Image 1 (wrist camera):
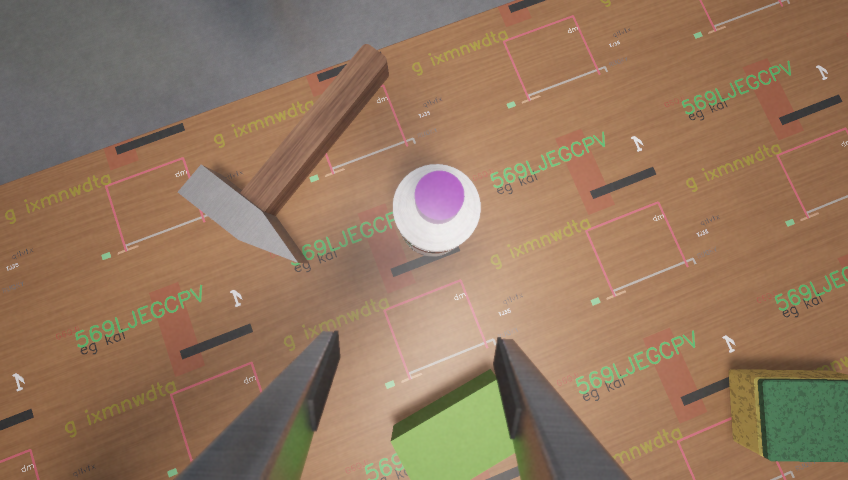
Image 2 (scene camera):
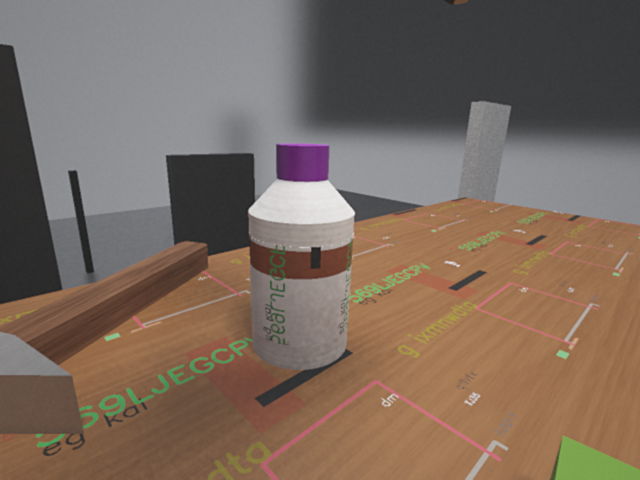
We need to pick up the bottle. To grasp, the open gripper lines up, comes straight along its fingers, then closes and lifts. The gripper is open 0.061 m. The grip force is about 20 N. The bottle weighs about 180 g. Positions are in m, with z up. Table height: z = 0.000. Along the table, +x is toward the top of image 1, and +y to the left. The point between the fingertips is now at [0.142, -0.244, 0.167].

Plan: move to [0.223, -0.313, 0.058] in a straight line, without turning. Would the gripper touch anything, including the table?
Yes.
